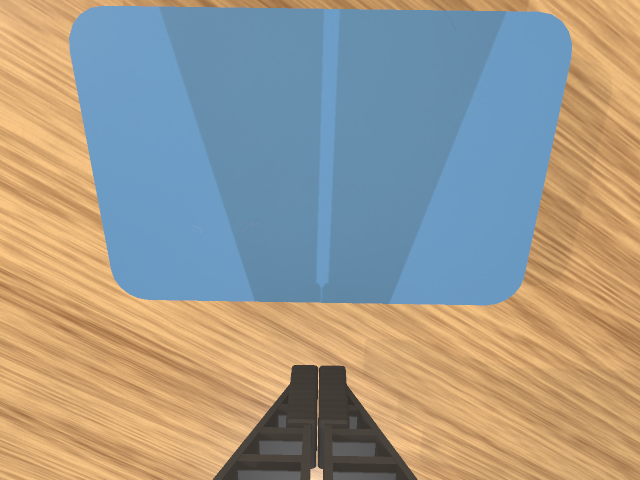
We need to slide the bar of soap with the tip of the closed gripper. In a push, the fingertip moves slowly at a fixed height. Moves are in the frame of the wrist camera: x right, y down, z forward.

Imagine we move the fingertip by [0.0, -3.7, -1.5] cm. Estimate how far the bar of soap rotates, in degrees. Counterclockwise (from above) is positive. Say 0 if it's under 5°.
0

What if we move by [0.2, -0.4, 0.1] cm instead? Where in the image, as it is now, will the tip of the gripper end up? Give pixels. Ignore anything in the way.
[326, 370]

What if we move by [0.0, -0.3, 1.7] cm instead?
[318, 356]
